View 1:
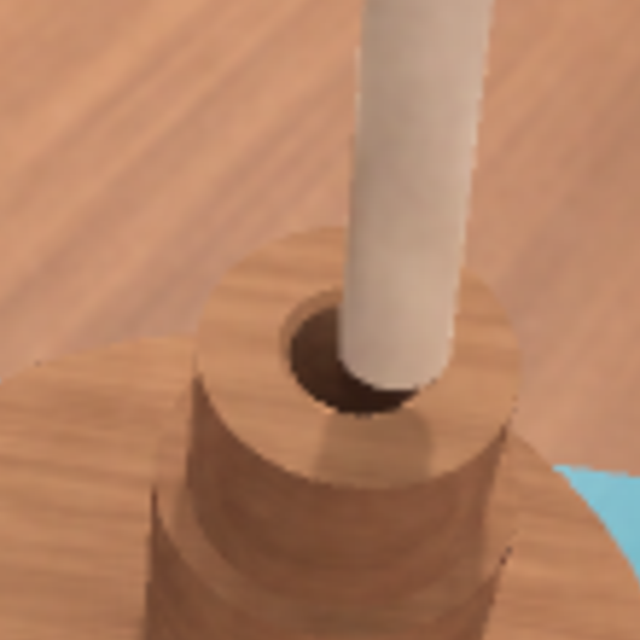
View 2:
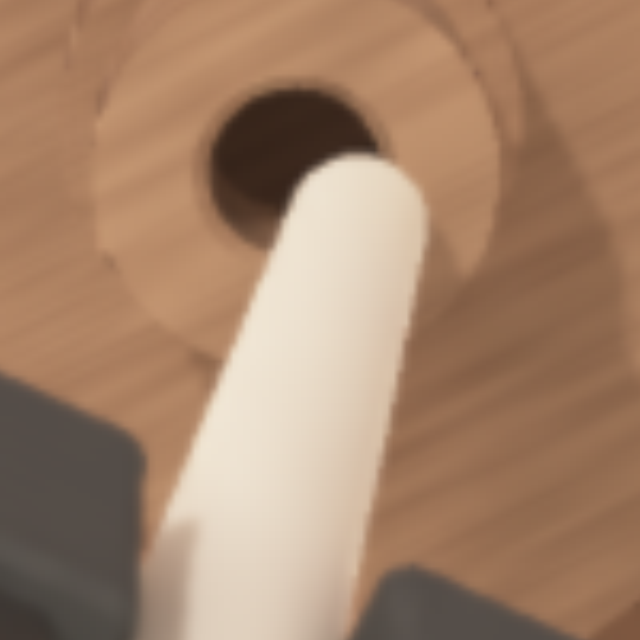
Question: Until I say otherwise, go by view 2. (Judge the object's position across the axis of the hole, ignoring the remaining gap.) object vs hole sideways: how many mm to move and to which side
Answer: 2.8 mm, left

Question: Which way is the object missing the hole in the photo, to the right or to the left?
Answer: It's missing it to the right.

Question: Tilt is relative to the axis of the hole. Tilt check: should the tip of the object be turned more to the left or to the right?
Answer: left

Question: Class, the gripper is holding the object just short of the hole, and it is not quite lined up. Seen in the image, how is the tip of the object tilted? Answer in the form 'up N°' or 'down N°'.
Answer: down 2°

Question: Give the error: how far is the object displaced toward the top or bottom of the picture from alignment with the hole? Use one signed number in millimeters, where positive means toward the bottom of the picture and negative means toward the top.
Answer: +1.4 mm
